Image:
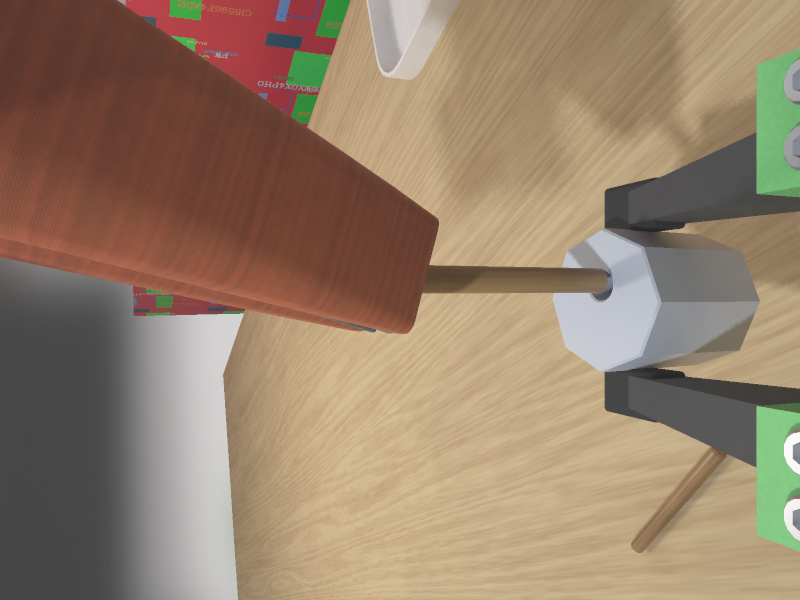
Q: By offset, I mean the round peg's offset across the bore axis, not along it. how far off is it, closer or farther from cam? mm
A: closer, 2 mm
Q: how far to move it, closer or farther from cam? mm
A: farther, 2 mm
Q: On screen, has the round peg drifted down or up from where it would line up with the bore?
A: Up
